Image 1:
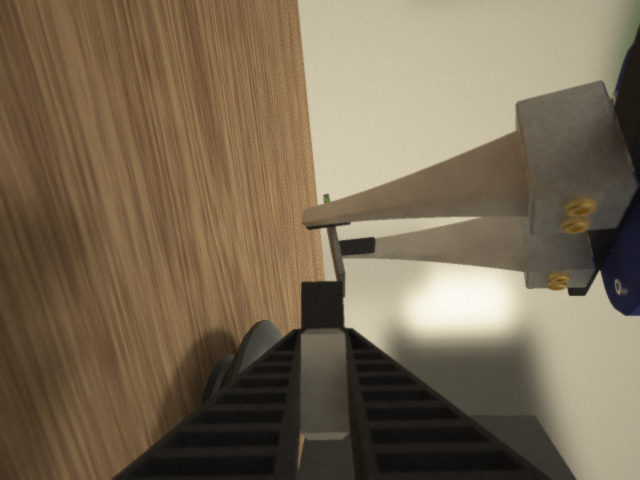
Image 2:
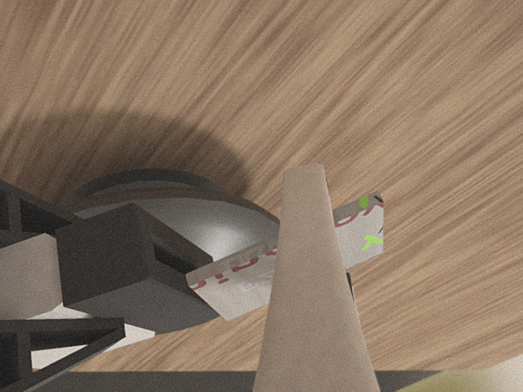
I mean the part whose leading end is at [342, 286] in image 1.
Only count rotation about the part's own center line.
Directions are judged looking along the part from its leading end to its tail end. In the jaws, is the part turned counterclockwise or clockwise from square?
clockwise
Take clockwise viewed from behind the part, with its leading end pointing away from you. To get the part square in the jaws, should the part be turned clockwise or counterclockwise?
clockwise
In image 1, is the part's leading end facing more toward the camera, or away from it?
toward
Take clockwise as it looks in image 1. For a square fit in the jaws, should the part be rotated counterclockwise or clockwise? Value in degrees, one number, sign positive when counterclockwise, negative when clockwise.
23
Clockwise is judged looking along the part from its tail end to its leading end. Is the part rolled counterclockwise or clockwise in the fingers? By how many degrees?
counterclockwise, 23°
